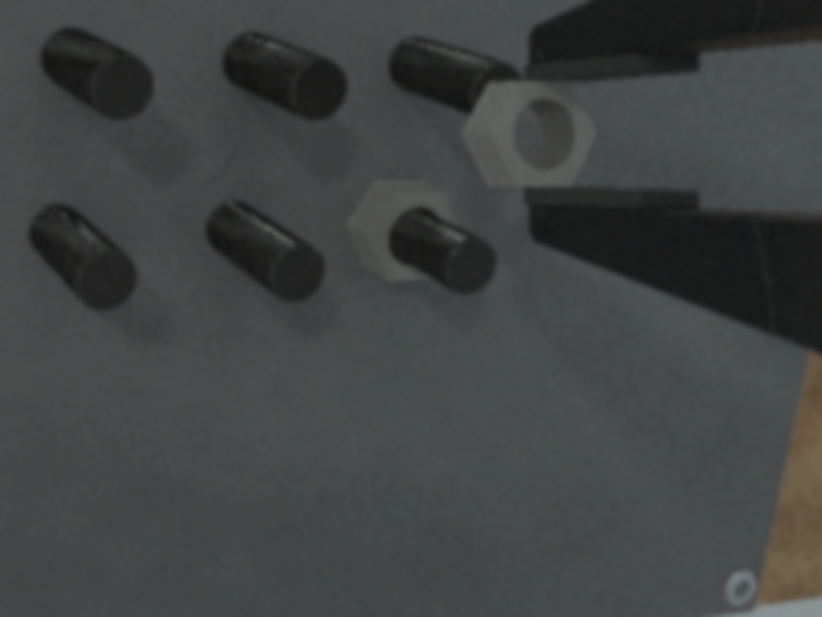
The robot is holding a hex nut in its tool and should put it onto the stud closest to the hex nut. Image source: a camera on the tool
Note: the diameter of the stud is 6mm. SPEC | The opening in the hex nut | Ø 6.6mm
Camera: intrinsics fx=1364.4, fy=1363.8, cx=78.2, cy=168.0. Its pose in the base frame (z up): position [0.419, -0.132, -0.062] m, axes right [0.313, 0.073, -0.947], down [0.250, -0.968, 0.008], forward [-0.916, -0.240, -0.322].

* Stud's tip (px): [498, 92]
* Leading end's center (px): [511, 135]
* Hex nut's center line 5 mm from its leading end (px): [543, 134]
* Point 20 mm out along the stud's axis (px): [644, 141]
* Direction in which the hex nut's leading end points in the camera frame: [-0.28, 0.00, 0.96]
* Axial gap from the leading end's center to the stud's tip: 1.9 mm
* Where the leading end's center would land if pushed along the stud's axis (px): [500, 130]
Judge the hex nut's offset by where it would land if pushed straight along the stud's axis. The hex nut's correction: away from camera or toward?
Toward the camera.
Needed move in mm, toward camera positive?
1.8 mm
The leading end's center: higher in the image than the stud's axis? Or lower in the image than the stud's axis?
Lower
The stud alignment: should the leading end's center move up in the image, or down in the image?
Up
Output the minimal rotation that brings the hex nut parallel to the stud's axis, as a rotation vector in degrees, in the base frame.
[0, 3, -14]
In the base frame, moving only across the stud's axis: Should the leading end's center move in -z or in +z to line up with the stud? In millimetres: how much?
0.8 mm +z
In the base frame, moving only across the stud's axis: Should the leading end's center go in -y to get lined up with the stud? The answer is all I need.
No
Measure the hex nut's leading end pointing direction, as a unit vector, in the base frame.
[-0.97, -0.25, -0.05]
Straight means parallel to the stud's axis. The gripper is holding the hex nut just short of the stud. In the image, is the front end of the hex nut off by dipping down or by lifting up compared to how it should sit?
down
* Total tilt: 15°
